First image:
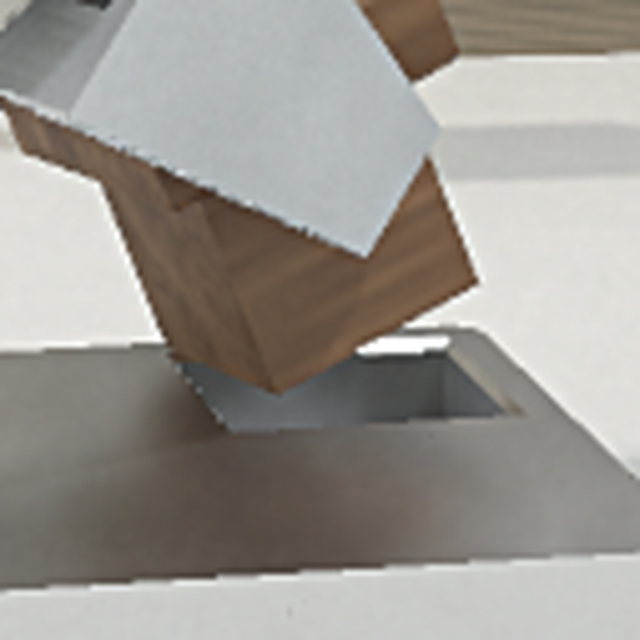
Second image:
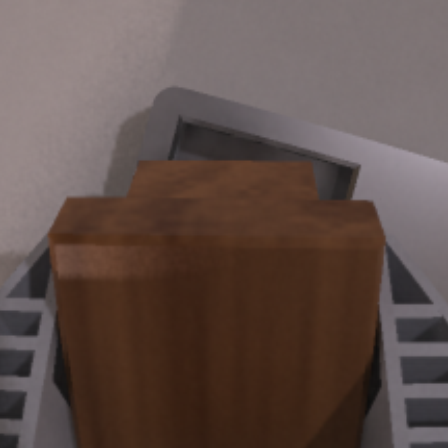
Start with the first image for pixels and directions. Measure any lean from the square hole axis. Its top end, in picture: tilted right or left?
left
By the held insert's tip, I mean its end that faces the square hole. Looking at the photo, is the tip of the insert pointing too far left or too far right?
It's pointing too far right.
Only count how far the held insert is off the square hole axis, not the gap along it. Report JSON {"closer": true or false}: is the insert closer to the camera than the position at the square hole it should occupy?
{"closer": false}
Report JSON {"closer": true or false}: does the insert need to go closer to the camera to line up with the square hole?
{"closer": true}
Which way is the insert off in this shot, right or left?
It's off to the left.
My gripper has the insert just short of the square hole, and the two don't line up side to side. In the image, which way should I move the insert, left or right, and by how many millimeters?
Right, 2 mm
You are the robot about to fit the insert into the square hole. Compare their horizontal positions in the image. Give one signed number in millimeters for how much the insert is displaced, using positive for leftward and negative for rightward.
+2 mm
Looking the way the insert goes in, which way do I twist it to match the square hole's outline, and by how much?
Clockwise, 15°
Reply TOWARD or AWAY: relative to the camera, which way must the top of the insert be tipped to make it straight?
AWAY
